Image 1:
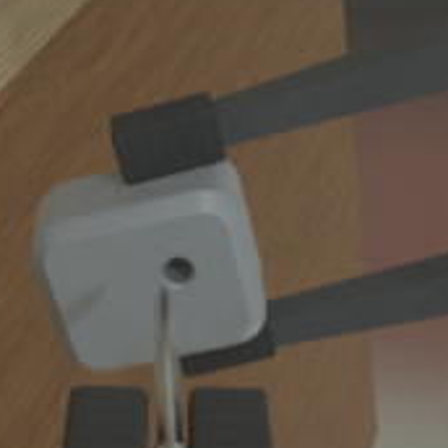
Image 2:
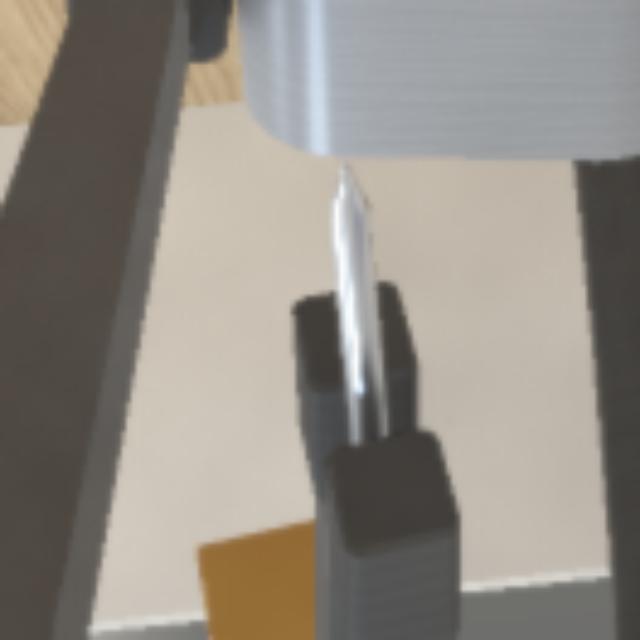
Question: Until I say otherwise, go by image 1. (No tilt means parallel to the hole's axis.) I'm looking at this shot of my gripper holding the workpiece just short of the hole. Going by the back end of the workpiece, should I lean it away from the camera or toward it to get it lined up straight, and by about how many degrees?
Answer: Toward the camera, 1.8°
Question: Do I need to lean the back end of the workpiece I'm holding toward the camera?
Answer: Yes.
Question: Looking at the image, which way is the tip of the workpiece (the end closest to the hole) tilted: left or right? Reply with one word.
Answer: left
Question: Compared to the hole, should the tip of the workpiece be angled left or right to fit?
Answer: Right.
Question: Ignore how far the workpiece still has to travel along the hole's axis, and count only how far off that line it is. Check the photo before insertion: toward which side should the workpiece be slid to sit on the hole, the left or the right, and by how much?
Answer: The right, 2.1 mm
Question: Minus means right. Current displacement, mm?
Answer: 2.1 mm
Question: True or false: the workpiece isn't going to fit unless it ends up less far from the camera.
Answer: False
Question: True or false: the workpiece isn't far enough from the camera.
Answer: True
